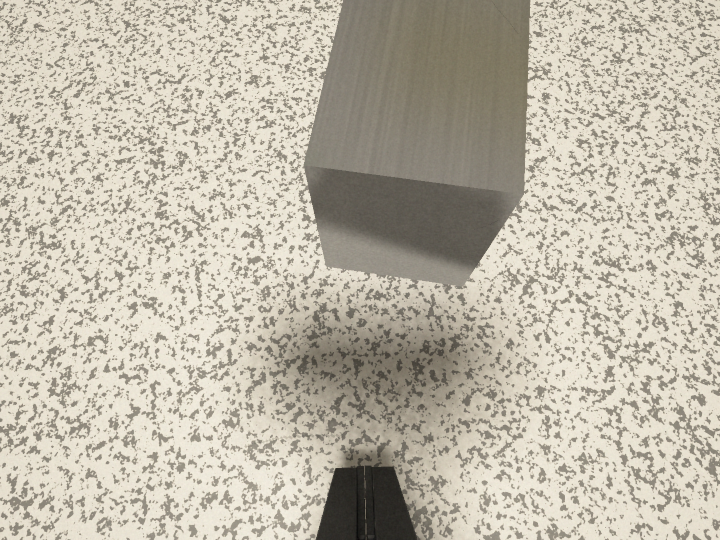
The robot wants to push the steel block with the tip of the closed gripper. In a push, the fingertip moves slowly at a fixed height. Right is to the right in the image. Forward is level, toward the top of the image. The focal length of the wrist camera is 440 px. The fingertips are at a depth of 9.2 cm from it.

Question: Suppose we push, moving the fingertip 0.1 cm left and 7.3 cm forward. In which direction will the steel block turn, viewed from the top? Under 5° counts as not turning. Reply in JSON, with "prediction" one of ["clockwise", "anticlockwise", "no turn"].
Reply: {"prediction": "clockwise"}

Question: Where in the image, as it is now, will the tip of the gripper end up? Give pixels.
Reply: (361, 176)

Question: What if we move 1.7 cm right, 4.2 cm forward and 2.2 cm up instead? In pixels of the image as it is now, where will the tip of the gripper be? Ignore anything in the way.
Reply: (449, 251)

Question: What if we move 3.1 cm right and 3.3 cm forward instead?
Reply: (497, 323)

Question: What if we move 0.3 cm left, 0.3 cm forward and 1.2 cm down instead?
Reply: (350, 459)
